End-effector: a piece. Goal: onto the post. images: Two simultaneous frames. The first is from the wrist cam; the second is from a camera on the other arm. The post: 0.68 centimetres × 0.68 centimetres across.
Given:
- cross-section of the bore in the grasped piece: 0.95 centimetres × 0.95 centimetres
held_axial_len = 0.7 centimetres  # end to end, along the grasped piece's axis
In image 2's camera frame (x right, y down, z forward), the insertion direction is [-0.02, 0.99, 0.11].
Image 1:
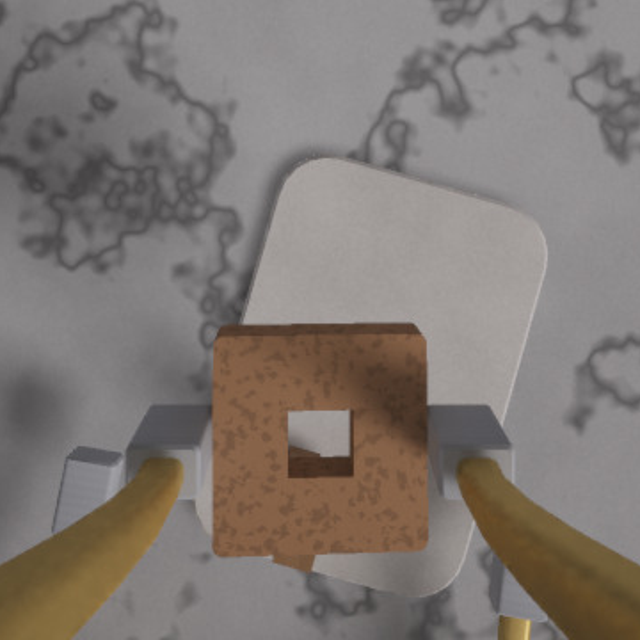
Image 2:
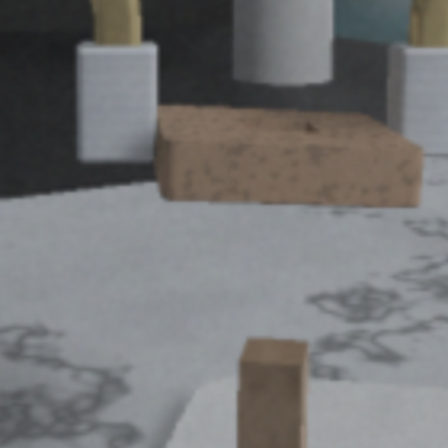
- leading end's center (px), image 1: (318, 425)
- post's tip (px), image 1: (297, 548)
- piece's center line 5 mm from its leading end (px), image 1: (320, 438)
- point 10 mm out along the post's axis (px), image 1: (295, 584)
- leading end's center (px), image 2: (274, 178)
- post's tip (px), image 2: (274, 350)
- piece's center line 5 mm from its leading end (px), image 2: (276, 141)
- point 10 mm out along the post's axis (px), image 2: (276, 259)
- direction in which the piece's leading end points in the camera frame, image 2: [-0.07, 0.99, 0.08]
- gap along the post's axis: 12.8 mm
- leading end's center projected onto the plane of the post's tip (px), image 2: (272, 273)
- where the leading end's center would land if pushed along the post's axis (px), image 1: (318, 394)

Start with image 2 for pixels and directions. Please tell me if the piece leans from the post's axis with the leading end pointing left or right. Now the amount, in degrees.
left, 3 degrees

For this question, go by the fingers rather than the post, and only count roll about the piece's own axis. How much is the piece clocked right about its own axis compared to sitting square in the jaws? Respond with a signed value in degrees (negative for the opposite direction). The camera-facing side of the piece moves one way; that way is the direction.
0

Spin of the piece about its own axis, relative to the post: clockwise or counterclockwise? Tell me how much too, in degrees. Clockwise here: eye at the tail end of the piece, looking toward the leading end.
counterclockwise, 16 degrees

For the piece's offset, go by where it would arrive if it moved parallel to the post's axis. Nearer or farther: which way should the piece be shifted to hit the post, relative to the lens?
Nearer

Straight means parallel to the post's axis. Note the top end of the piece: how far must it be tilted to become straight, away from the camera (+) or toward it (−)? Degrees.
-2°

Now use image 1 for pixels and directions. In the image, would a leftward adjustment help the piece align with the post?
Yes

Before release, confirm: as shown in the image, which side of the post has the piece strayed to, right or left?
Right
